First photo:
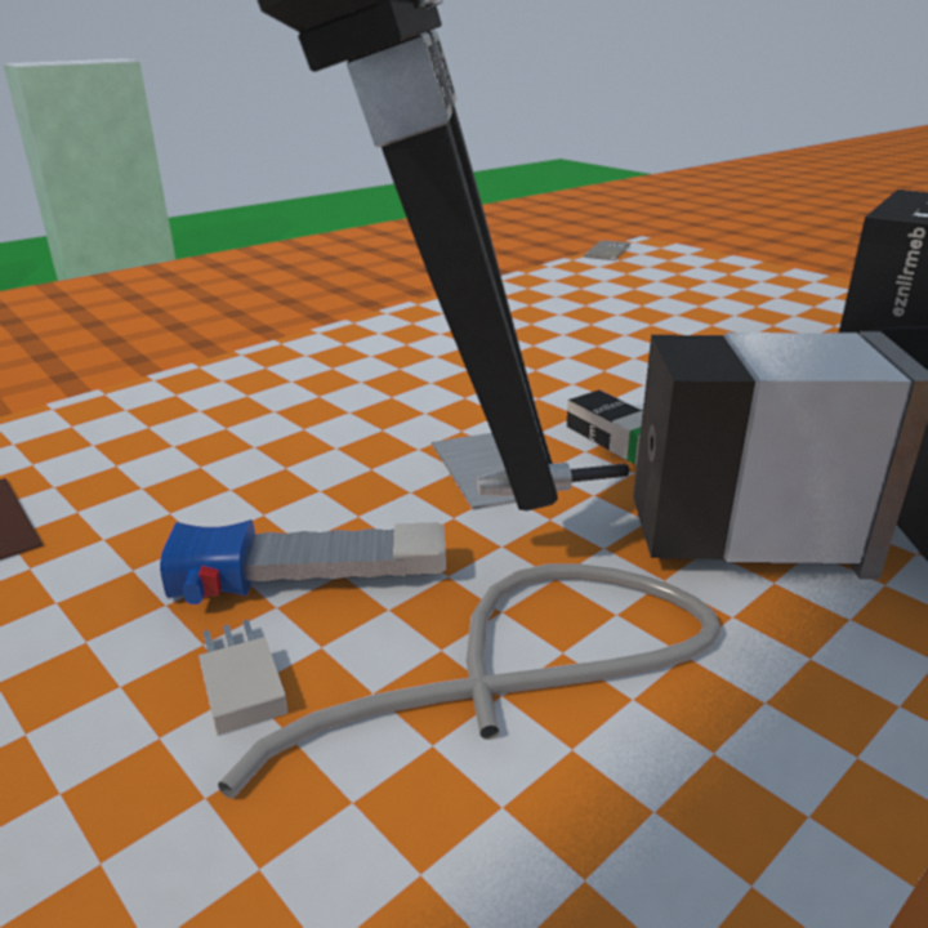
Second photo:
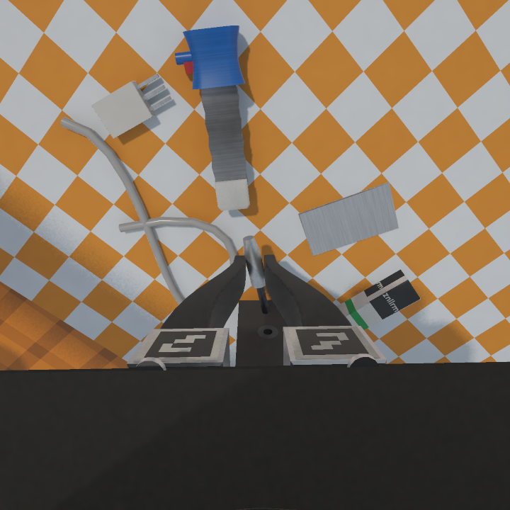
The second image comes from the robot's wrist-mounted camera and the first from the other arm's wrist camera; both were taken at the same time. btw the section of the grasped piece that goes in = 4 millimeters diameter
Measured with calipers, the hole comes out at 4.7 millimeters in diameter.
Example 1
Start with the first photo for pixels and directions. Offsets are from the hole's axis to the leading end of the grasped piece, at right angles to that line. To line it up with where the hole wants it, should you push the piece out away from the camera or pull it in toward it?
Pull in
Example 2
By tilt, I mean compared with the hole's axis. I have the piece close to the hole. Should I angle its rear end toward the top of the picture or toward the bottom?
Top
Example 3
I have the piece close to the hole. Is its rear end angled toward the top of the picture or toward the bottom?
Bottom
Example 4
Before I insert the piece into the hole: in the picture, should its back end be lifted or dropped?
Lifted
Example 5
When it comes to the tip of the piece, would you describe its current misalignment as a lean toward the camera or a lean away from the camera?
Away
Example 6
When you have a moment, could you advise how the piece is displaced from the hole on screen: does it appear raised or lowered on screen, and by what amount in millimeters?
Lowered, 7.7 mm
